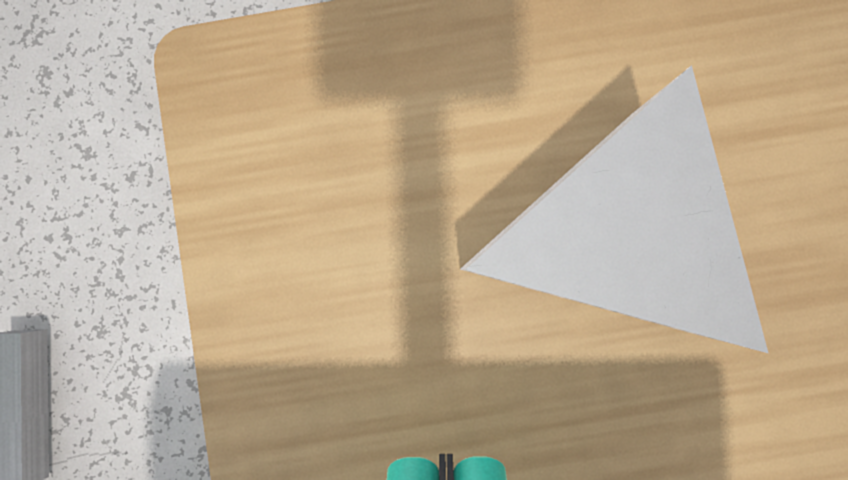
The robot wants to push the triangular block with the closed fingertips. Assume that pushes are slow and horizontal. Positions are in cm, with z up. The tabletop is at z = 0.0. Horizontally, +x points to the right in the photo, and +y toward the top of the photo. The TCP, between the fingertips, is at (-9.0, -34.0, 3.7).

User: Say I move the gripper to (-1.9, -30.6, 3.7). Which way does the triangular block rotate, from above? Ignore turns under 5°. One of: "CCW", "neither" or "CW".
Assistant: CCW

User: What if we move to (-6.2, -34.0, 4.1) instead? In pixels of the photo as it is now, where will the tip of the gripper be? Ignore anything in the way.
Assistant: (575, 475)

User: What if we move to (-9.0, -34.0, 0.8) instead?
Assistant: (445, 432)
